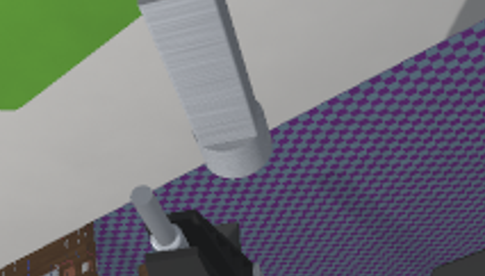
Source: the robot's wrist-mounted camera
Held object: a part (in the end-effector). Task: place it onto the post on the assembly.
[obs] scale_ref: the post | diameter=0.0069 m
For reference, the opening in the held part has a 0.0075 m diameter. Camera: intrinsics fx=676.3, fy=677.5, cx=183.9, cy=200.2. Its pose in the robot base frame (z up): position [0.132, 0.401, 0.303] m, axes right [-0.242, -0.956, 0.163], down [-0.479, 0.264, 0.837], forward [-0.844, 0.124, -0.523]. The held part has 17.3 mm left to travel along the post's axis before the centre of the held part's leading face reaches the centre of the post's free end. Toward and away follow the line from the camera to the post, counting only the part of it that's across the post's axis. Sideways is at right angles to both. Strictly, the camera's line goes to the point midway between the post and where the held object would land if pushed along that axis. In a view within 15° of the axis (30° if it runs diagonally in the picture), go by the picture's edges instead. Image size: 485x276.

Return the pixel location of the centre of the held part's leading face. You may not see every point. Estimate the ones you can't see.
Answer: (238, 150)
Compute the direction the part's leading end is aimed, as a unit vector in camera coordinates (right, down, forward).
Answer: [0.28, 0.53, 0.80]
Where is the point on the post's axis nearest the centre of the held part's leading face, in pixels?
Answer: (122, 164)
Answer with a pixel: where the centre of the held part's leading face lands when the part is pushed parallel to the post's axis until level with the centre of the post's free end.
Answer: (248, 183)
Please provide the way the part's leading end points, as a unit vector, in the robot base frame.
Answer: [-1.00, -0.03, 0.07]
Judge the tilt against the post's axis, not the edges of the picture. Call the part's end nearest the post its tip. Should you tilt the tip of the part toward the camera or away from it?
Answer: away
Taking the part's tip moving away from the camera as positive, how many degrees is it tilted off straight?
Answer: -3°
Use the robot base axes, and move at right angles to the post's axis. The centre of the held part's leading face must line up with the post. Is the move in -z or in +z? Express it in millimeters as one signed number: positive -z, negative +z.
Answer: 6.0
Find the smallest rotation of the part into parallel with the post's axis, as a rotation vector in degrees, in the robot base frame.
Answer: [0, -3, -2]
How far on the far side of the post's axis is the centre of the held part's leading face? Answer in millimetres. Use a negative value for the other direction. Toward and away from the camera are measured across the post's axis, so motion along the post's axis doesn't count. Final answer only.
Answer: -11.9
